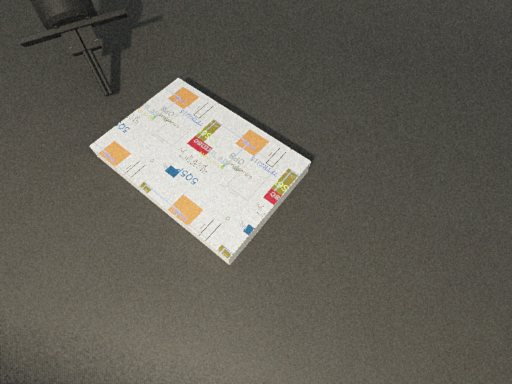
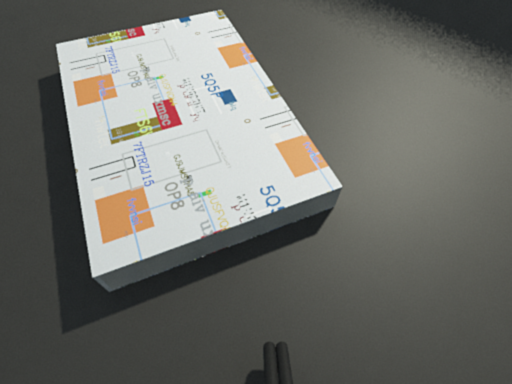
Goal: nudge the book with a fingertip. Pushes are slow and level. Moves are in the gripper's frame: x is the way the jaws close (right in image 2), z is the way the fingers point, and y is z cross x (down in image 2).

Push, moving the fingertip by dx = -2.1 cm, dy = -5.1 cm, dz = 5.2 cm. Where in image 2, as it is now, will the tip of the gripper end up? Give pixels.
[233, 205]

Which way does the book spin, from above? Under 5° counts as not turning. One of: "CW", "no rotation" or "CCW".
no rotation

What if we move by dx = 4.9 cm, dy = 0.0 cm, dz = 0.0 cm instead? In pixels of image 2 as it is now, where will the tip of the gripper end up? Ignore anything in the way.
[387, 349]

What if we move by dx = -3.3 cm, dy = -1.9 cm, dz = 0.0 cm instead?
[197, 309]

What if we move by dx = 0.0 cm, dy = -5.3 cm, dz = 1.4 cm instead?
[275, 223]
